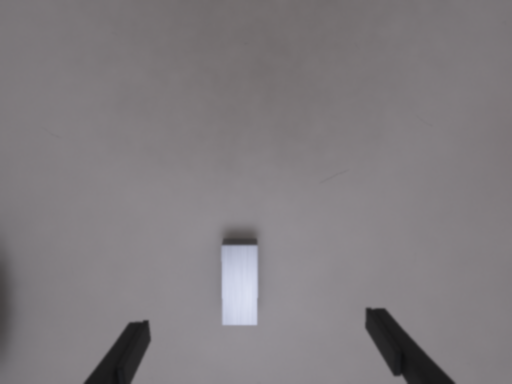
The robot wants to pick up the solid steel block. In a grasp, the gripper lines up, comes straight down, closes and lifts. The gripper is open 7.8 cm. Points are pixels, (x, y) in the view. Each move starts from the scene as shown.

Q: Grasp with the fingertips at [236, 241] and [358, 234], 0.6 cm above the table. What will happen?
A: A finger hits the solid steel block on the way in.

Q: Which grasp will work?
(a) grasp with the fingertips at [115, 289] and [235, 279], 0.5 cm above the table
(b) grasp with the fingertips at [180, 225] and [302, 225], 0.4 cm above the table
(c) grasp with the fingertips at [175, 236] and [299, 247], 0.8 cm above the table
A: (c)

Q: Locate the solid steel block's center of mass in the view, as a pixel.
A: [240, 281]
